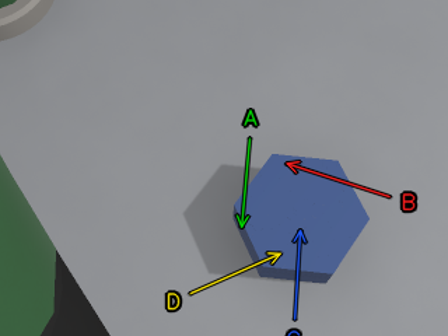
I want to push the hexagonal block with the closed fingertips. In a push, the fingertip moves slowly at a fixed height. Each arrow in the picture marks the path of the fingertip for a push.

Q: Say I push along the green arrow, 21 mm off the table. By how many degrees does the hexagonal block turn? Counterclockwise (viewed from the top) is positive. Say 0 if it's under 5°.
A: 21
